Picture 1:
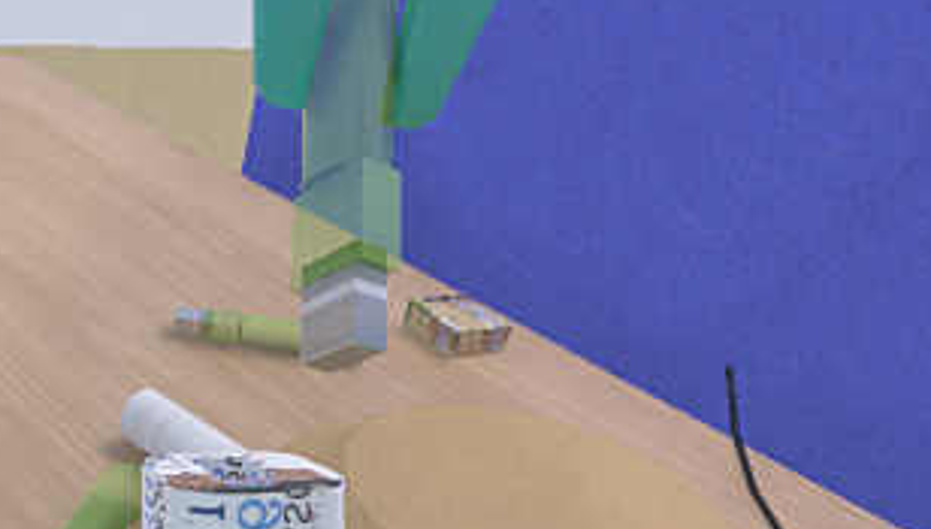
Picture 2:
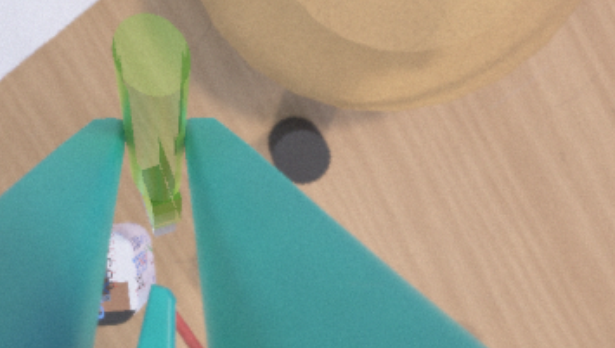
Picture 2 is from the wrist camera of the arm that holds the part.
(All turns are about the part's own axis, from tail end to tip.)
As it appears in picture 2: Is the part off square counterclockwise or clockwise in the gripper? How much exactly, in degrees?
18.1° counterclockwise
